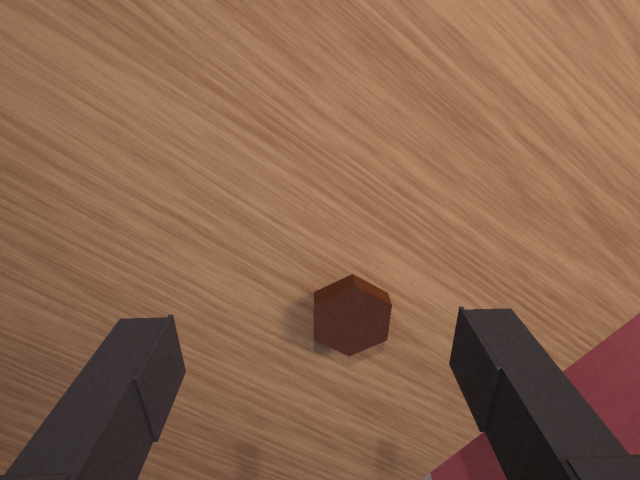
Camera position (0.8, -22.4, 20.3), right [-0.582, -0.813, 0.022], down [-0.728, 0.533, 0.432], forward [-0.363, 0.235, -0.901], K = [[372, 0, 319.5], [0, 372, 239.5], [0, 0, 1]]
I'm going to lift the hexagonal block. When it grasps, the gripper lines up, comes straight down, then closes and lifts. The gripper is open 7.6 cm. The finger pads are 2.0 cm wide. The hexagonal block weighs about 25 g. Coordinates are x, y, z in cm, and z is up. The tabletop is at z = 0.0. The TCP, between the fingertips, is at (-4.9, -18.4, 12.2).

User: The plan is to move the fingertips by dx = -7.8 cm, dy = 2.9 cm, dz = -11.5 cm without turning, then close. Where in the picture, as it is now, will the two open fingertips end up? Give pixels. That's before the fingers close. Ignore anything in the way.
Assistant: (290, 319) and (406, 316)

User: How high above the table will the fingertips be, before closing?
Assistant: 0.7 cm

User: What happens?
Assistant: It's held firmly, and lifts cleanly.
